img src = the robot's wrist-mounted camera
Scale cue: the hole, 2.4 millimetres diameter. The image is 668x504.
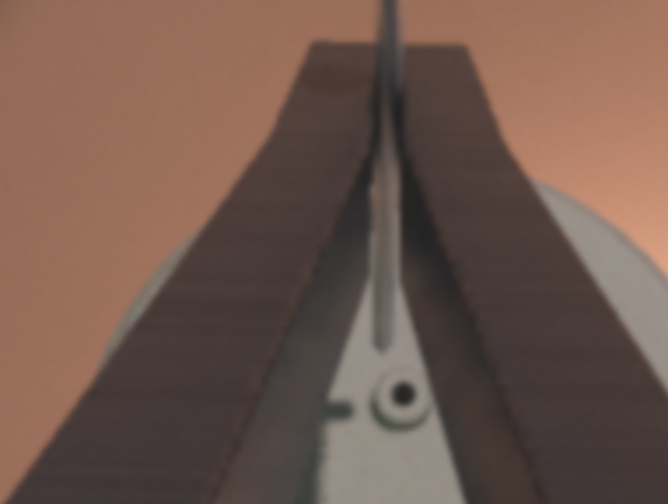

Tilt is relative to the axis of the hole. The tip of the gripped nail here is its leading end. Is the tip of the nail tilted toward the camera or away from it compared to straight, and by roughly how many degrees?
Toward the camera, 4°
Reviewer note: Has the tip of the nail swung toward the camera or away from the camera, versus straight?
The tip has swung 4° toward the camera.
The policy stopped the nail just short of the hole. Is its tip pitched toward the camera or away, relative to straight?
Its tip is pitched toward the camera.
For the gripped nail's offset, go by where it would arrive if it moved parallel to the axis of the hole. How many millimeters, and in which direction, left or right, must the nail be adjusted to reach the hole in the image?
1.7 mm, right
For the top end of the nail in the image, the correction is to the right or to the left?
left
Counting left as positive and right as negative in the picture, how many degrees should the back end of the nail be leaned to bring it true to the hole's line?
2°
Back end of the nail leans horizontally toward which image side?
Right
